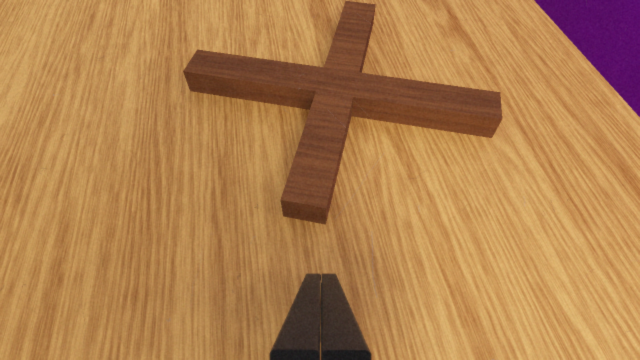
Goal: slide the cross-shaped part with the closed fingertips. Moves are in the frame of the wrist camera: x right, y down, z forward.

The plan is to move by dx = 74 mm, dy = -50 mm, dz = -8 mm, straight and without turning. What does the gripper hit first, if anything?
Nothing

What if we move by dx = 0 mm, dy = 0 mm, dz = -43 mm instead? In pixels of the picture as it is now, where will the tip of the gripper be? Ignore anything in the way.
[321, 320]
